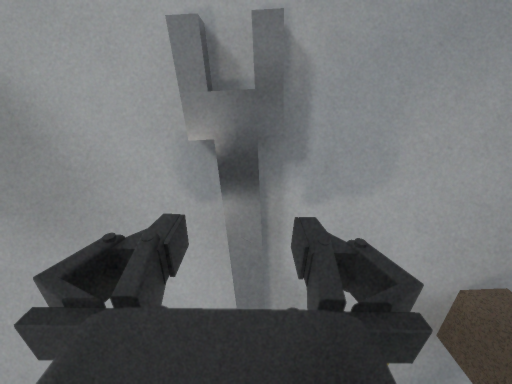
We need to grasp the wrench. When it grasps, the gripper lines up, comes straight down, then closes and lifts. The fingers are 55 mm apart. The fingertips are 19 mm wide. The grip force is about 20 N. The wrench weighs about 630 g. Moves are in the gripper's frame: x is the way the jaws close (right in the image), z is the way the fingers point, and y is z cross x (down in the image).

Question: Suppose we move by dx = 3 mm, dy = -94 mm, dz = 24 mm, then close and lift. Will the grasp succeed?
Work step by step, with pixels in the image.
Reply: Open fingertips: (187, 19) and (313, 25)
Their height above the table: 4 mm
Way in: a finger hits the wrench at (180, 41).
Answer: No.
